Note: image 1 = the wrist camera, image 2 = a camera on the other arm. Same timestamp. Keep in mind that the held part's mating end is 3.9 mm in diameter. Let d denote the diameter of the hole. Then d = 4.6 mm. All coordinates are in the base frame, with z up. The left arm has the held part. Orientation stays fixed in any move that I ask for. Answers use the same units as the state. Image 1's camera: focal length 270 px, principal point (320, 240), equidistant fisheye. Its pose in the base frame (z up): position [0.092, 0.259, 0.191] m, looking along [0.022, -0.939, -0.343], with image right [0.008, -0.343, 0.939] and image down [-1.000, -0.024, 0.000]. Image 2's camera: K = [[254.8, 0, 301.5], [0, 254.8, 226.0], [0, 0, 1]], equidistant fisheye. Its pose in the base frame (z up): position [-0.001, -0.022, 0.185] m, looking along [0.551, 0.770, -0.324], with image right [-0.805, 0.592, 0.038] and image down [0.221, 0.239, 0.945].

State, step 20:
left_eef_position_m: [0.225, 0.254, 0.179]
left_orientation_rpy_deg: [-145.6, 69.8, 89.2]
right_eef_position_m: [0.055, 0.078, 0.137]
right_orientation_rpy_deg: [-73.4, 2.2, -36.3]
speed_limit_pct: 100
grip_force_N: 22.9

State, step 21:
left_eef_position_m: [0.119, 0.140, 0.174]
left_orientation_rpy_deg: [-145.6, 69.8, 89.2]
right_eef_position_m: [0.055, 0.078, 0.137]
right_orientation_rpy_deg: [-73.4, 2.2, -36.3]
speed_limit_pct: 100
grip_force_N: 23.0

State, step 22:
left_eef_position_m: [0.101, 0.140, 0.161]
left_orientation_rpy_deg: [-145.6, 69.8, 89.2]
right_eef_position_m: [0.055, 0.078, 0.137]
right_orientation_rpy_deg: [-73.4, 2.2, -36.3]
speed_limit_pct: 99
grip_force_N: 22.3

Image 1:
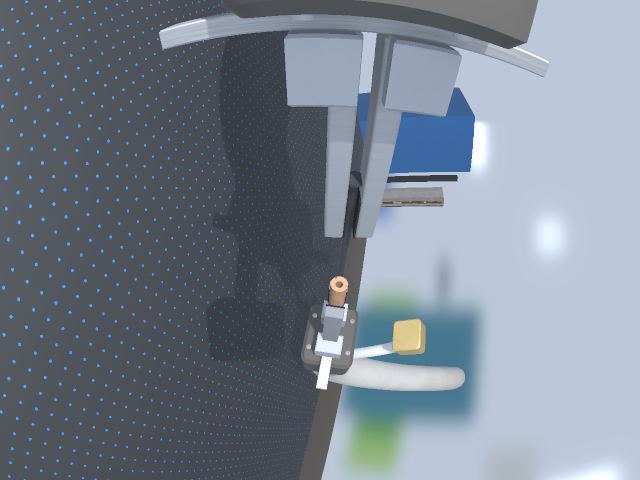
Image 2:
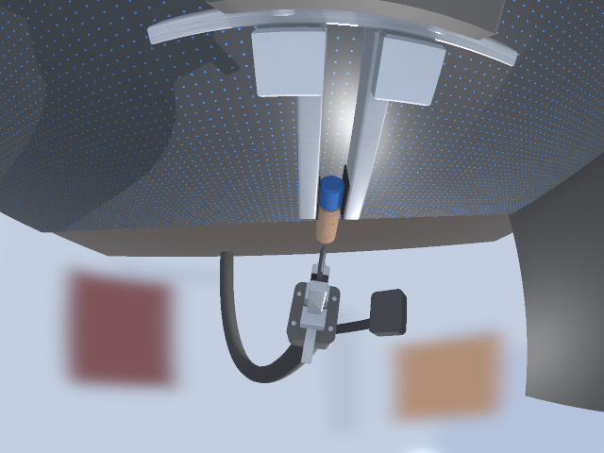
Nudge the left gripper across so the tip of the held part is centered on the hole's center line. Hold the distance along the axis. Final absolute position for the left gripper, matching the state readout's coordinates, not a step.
[0.101, 0.140, 0.161]
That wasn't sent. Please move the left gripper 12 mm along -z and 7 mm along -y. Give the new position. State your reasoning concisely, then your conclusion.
Now at [0.101, 0.140, 0.161]
Move by [0.000, -0.007, -0.012]
x: 0.101 + 0.000 = 0.101
y: 0.140 - 0.007 = 0.133
z: 0.161 - 0.012 = 0.149
So: [0.101, 0.133, 0.149]
